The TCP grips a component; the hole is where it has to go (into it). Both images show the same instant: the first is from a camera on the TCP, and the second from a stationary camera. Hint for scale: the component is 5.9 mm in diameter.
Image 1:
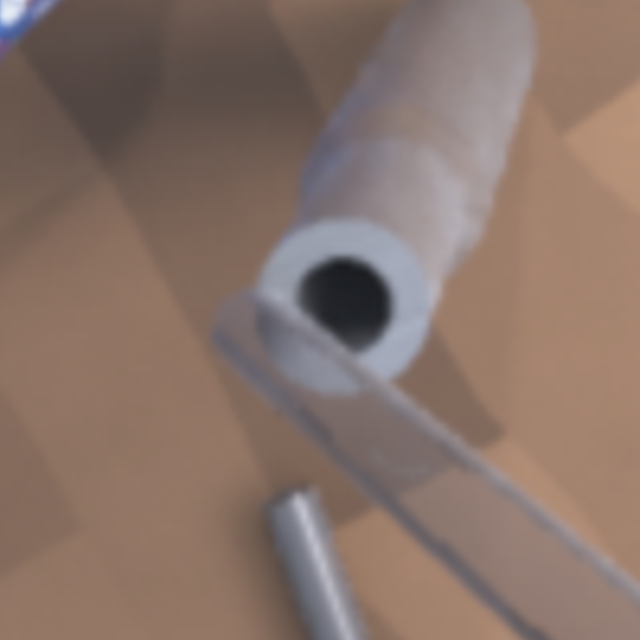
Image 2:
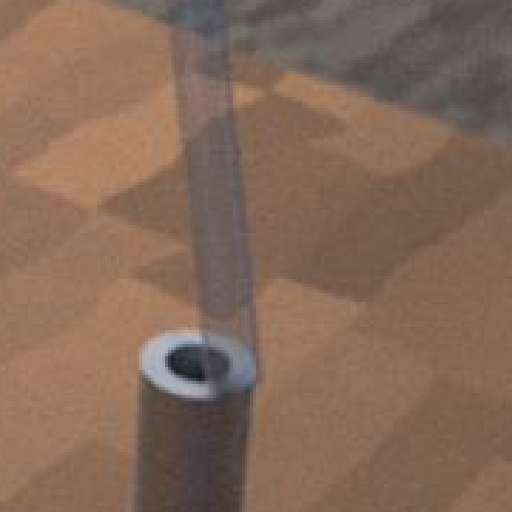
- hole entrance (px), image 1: (342, 306)
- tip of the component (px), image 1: (252, 328)
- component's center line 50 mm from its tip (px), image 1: (466, 514)
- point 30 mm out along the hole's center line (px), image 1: (289, 420)
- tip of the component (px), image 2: (234, 384)
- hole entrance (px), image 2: (198, 363)
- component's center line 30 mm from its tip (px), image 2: (205, 107)
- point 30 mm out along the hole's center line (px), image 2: (218, 123)
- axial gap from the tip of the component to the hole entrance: 1 mm
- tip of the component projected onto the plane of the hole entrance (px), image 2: (233, 394)
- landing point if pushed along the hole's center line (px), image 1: (255, 324)
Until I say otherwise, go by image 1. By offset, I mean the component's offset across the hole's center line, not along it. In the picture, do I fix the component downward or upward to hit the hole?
Fix it upward in the picture.
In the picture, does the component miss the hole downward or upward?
It misses downward in the picture.
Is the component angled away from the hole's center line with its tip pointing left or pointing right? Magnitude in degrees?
left, 22°
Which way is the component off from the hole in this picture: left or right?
left
